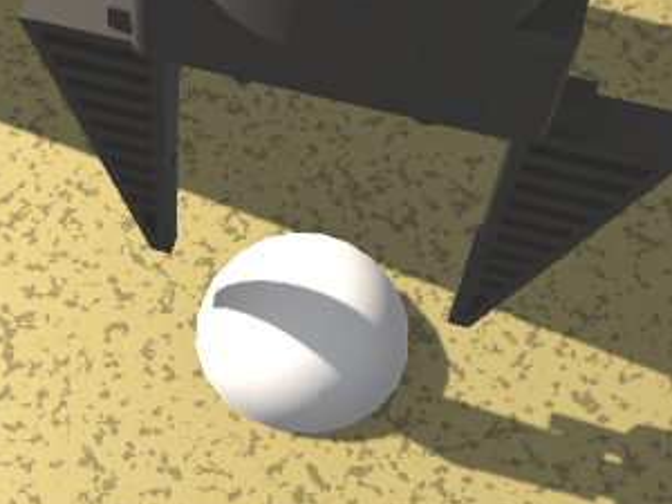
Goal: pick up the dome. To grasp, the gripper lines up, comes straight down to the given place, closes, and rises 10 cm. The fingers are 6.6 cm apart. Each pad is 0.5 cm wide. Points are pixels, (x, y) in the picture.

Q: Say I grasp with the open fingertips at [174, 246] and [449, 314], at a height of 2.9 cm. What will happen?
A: The fingers miss it, and close on air.
